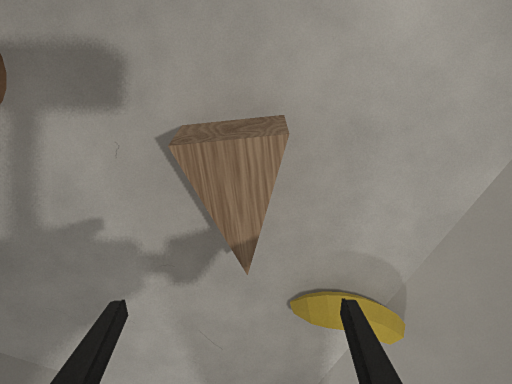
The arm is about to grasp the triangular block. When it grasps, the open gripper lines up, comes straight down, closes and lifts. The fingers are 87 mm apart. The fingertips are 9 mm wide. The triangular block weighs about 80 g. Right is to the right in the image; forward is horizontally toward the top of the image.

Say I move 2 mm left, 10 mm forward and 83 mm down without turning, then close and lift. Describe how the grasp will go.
It's held firmly, and lifts cleanly.

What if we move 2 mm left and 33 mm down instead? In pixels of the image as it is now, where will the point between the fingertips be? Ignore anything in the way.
(234, 257)

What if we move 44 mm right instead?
(342, 306)
